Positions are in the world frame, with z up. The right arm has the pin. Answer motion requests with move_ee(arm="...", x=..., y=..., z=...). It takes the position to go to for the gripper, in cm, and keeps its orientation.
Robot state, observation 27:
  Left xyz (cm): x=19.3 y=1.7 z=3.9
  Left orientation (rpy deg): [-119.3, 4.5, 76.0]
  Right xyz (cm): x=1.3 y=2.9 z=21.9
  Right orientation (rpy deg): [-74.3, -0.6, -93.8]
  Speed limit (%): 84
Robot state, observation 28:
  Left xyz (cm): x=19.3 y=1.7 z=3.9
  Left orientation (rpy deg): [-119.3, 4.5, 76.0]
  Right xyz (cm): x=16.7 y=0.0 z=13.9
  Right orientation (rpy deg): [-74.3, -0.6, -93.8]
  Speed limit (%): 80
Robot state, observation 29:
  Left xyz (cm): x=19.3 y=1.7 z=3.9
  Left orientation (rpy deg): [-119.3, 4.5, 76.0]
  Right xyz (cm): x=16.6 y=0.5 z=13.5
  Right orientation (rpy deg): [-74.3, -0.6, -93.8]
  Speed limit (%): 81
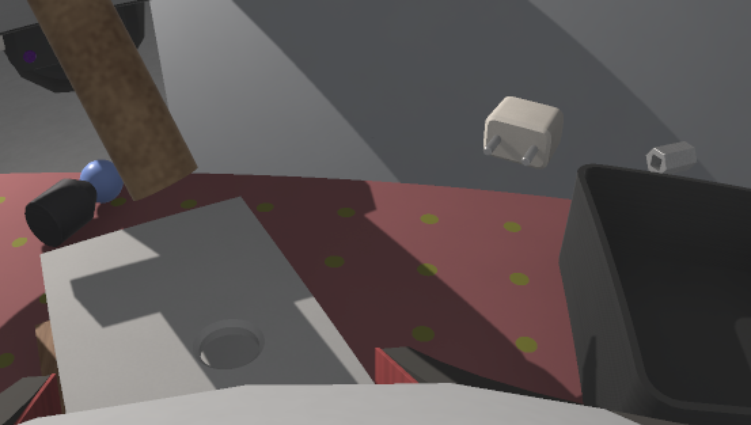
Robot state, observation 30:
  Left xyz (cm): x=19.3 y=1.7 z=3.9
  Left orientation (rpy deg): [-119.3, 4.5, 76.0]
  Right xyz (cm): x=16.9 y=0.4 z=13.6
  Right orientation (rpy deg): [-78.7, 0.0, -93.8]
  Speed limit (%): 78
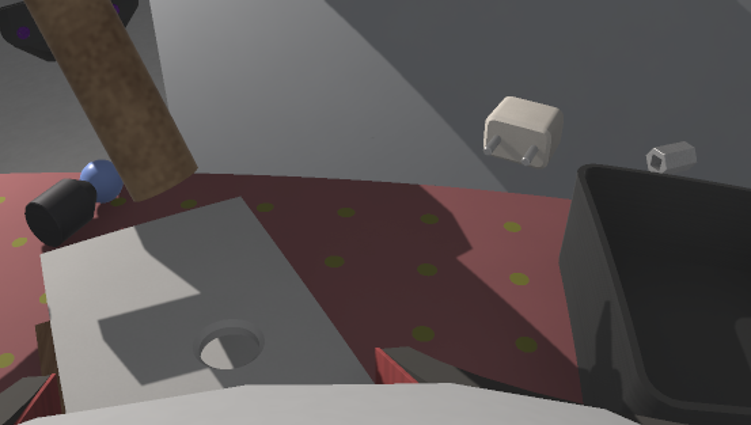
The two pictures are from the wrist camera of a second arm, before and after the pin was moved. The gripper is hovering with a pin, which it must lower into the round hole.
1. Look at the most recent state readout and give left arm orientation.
[-119.3, 4.5, 76.0]
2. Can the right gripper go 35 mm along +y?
move_ee(arm="right", x=16.9, y=3.9, z=13.6)
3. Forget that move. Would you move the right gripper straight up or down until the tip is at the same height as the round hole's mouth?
move_ee(arm="right", x=16.9, y=0.4, z=8.8)
